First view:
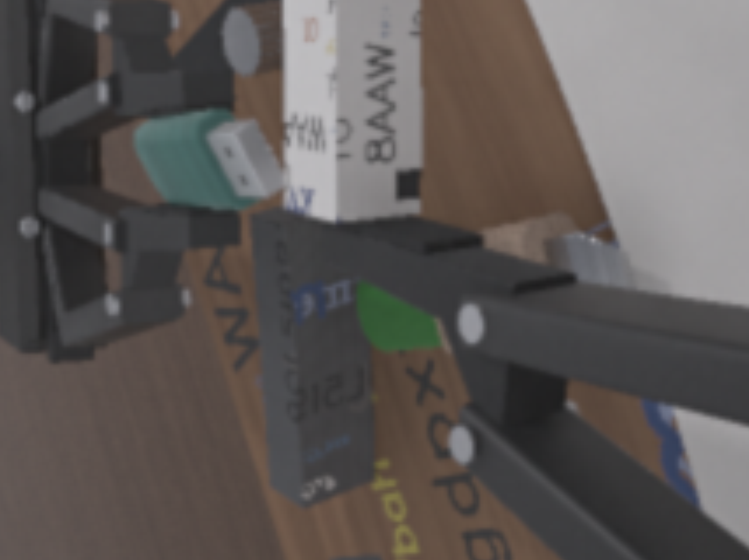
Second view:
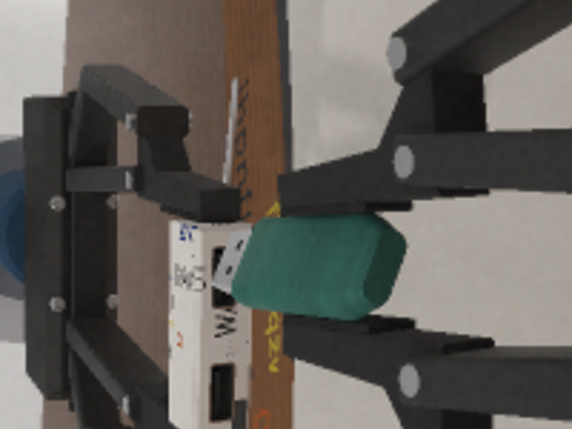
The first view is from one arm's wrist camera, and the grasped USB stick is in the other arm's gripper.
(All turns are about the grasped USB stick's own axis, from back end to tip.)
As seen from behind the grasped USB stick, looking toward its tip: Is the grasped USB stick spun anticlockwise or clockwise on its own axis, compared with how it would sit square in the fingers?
clockwise
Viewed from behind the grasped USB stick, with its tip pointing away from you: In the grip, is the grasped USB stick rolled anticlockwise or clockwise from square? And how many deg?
clockwise, 27°
